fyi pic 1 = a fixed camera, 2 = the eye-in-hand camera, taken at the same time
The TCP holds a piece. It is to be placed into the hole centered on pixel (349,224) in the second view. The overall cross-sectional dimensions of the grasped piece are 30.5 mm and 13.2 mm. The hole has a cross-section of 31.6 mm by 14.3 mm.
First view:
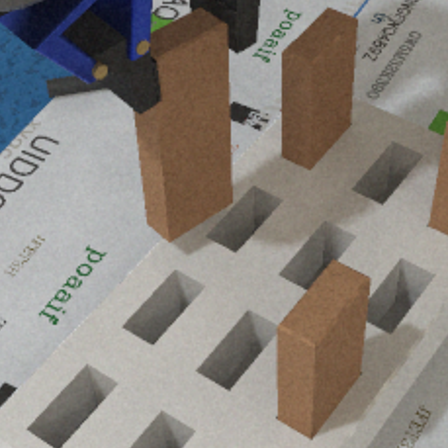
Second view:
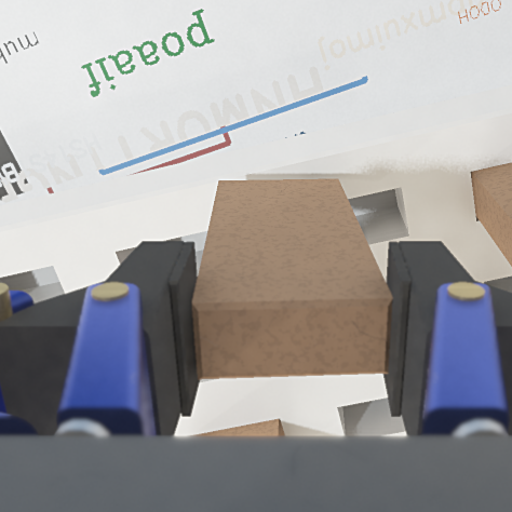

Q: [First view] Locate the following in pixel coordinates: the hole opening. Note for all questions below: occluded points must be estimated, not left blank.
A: [244, 218]
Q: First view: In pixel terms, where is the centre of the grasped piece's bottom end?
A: [190, 215]
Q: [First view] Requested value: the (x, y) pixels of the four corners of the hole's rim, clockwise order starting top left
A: [253, 185], [283, 200], [236, 252], [205, 236]
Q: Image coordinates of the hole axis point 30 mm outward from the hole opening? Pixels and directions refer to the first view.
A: [242, 162]
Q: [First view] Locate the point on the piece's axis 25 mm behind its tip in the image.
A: [186, 164]
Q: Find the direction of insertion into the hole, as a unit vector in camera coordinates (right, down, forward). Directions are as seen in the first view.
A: [0.06, 0.59, 0.81]
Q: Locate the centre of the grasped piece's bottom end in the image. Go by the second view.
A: [279, 204]
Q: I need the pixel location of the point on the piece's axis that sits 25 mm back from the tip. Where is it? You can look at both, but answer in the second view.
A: [282, 233]
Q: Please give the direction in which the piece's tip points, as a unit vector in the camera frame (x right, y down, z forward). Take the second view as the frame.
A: [-0.06, -0.42, 0.90]
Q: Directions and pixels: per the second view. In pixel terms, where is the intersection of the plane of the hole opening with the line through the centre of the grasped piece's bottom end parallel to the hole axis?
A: [280, 193]
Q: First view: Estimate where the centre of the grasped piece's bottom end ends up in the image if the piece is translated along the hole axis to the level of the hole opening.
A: [192, 231]
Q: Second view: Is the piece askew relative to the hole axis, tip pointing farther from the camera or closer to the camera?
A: farther
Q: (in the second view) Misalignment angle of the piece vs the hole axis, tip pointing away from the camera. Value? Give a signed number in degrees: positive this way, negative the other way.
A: +2
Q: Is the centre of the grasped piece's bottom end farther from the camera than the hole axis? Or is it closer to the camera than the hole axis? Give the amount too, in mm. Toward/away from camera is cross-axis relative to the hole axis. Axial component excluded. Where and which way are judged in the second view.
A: 10 mm closer
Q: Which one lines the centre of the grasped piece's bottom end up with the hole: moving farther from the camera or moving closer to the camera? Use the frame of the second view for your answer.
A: farther
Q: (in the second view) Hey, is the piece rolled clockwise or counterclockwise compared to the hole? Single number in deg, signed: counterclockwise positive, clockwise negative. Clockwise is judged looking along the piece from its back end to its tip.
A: -13
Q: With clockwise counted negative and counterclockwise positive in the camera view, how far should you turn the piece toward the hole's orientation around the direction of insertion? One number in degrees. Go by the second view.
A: +13°
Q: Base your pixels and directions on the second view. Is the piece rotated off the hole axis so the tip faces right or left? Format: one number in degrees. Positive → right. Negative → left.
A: -4
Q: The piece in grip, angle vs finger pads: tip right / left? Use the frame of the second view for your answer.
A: left
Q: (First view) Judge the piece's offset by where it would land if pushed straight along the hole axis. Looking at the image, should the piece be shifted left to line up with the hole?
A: No
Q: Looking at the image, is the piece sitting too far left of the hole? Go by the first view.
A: Yes
